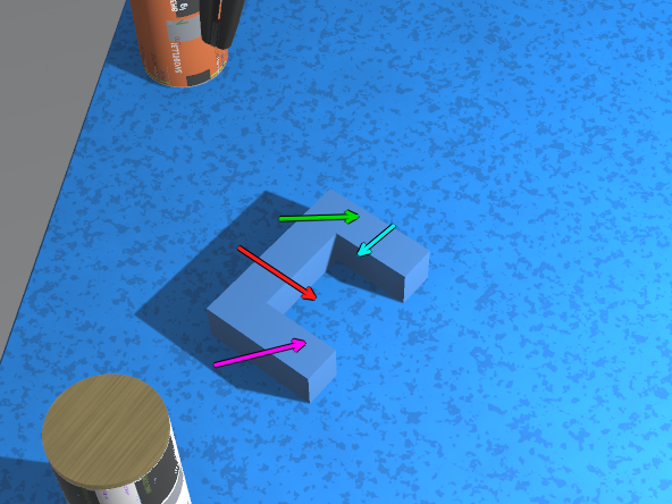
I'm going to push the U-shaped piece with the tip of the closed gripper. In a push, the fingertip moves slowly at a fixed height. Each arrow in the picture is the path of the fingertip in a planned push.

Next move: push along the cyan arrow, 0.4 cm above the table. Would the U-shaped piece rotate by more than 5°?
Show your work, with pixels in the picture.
The push goes from [393, 225] to [359, 253].
In the picture, it goes mostly left.
The center of mass is at [310, 285]. Projected to the push's height, it's at [310, 295].
The push's line passes through the center of mass.
Pushing left, through the center of mass, slides it with almost no turn.
Answer: No
